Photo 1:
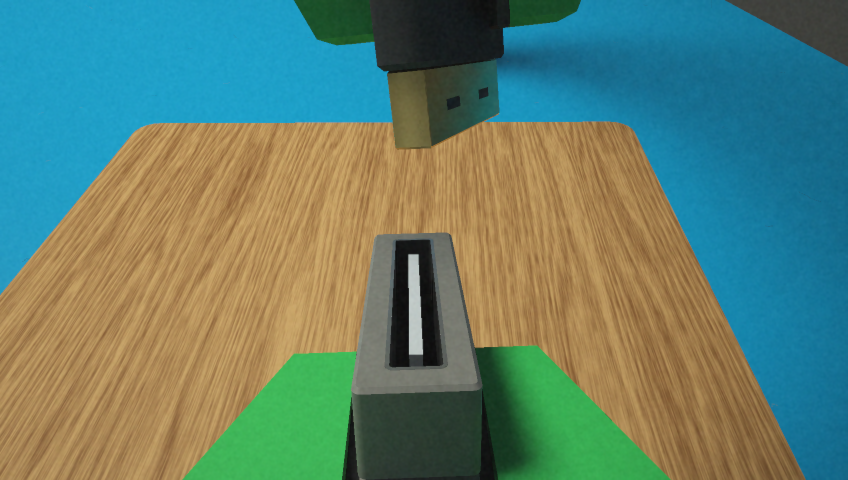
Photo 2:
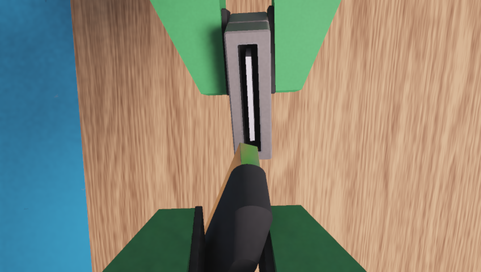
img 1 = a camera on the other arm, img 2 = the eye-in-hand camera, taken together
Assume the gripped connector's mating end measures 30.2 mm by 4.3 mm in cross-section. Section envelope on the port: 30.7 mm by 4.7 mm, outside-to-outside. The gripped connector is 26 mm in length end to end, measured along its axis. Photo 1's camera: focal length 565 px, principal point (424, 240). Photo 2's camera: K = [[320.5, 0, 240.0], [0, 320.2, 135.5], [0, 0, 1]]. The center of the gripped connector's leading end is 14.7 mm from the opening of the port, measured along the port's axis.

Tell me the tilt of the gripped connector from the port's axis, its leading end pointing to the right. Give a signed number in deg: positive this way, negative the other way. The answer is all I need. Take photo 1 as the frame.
+5
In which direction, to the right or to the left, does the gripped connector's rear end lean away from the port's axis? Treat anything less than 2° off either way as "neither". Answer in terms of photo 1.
Left
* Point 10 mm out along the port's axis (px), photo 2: (249, 121)
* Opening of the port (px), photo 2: (250, 103)
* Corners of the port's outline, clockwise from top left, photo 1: (395, 240), (430, 239), (443, 366), (389, 367)
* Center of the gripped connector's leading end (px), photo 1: (456, 129)
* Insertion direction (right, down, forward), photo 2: [0.04, -0.52, 0.85]
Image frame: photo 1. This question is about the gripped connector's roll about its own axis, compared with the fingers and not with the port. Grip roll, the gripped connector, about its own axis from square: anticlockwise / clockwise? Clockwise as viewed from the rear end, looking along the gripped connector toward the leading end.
Clockwise
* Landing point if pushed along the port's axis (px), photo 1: (456, 234)
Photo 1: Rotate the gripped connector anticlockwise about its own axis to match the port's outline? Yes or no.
Yes
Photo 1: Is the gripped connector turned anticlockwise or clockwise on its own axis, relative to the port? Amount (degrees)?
Clockwise, 22°
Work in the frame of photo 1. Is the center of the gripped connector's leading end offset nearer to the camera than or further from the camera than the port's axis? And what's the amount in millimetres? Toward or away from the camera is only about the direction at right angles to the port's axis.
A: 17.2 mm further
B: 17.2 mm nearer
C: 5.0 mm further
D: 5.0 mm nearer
A
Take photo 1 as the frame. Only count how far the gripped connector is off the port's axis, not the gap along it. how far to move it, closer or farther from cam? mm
closer, 17.2 mm
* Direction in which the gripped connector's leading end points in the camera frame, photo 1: [0.10, 0.95, 0.30]
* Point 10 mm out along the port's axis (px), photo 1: (411, 203)
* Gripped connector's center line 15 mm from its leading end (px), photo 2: (229, 240)
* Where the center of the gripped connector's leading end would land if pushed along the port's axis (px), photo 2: (232, 157)
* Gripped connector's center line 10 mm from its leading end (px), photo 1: (449, 49)
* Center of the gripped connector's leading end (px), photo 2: (228, 190)
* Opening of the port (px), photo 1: (414, 289)
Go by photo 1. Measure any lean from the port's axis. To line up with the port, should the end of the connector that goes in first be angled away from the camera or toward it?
away
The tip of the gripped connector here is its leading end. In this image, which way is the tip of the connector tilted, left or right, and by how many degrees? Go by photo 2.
Left, 5 degrees
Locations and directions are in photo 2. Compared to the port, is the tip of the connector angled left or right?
Left.
